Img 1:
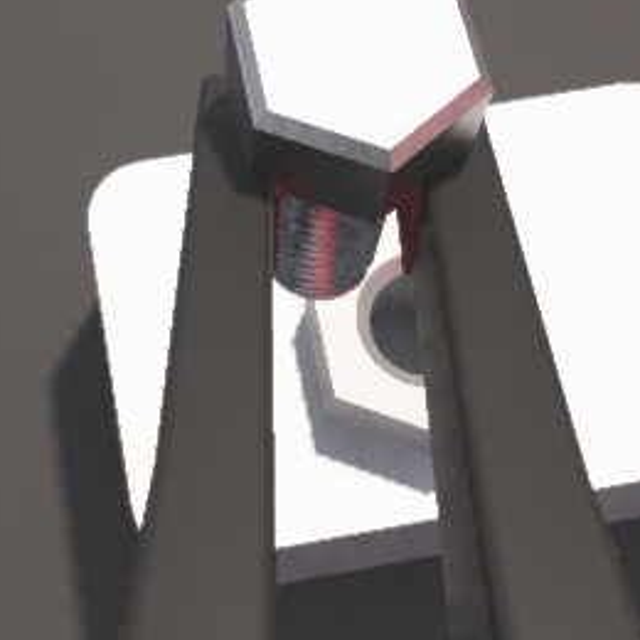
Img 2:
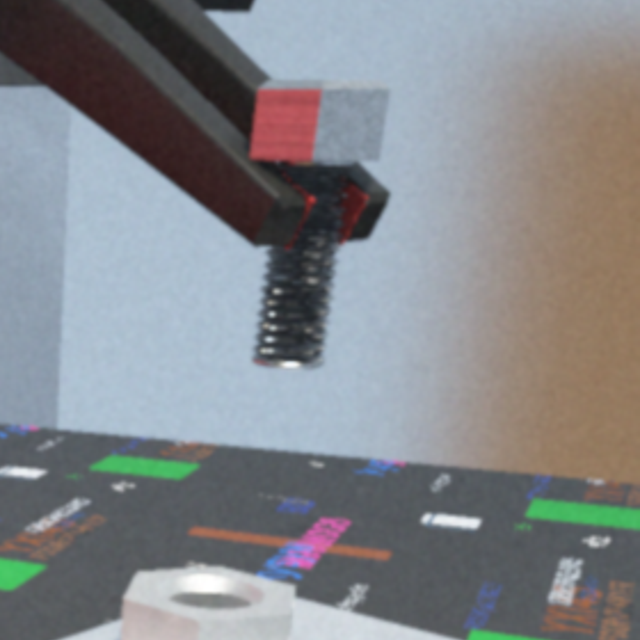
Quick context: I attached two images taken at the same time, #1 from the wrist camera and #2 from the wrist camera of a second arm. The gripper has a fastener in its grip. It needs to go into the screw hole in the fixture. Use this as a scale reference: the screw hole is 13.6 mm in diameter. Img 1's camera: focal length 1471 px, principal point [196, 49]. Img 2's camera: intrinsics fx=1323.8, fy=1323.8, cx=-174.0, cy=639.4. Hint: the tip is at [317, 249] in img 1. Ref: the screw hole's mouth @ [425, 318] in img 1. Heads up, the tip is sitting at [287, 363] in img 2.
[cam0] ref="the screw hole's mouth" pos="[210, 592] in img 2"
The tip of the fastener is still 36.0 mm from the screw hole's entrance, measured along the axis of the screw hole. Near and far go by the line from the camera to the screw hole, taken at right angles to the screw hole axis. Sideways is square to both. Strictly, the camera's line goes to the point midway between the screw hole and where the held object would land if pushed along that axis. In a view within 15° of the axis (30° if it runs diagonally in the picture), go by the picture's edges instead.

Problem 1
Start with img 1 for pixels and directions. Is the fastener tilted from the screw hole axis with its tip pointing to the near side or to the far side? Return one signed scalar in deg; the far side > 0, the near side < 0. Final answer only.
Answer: -2

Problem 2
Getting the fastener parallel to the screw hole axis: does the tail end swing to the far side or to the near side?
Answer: near side

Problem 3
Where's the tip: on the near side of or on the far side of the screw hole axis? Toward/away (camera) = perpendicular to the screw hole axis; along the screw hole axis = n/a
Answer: near side

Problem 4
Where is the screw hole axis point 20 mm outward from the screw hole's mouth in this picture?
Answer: [450, 267]

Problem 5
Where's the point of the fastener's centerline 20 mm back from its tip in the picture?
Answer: [334, 166]

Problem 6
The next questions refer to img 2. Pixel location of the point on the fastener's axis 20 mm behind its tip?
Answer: [304, 237]

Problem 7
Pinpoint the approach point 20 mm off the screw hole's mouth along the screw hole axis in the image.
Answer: [220, 474]

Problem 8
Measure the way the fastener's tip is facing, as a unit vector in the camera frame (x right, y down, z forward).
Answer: [0.00, 0.92, 0.38]

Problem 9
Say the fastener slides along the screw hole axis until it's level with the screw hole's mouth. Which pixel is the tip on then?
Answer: [266, 571]

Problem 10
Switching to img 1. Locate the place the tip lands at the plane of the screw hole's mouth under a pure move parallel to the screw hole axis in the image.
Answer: [294, 345]
